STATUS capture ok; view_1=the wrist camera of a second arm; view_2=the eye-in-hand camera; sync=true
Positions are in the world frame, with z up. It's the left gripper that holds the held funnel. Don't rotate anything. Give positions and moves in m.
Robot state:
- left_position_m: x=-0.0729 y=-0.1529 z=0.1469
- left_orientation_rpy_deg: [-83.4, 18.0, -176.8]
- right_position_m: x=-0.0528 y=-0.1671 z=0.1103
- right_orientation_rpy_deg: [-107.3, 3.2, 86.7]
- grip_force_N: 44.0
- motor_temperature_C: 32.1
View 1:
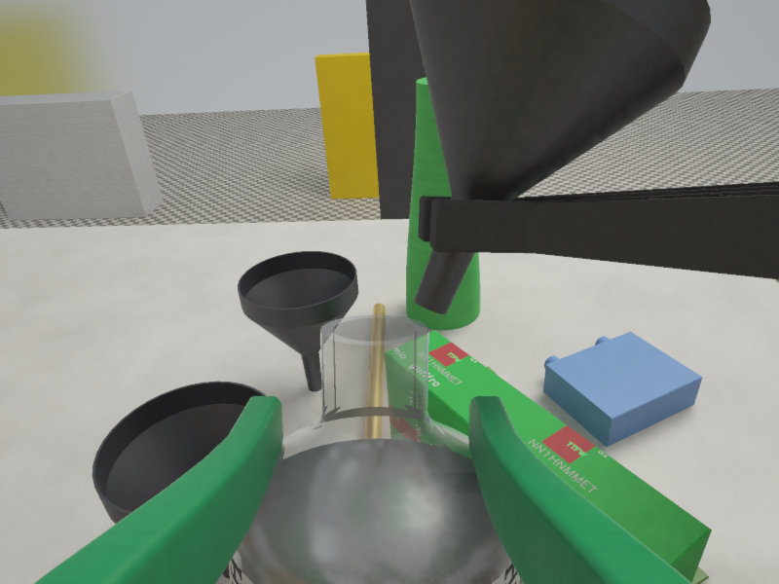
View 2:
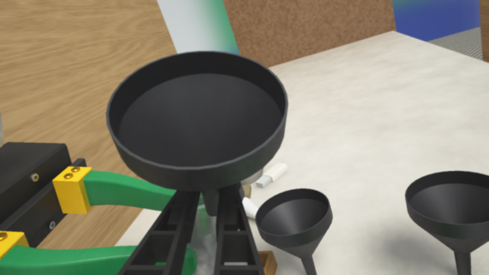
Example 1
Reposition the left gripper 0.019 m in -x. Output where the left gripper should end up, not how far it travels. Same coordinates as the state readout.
x=-0.0919 y=-0.1529 z=0.1469
